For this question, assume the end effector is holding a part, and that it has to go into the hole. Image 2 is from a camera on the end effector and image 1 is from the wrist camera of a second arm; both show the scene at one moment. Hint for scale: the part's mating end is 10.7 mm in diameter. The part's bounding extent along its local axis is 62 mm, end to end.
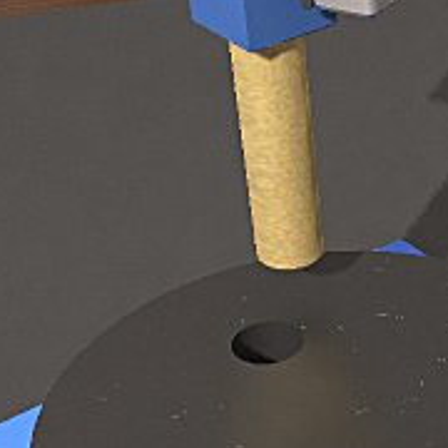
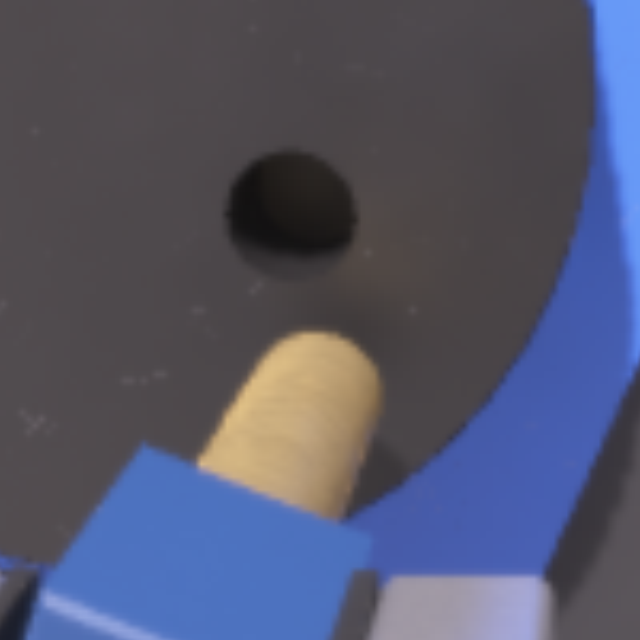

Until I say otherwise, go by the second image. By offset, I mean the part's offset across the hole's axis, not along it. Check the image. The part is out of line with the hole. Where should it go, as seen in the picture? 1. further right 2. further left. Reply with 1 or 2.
2
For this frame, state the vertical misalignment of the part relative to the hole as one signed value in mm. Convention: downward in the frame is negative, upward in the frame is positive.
-13.0 mm
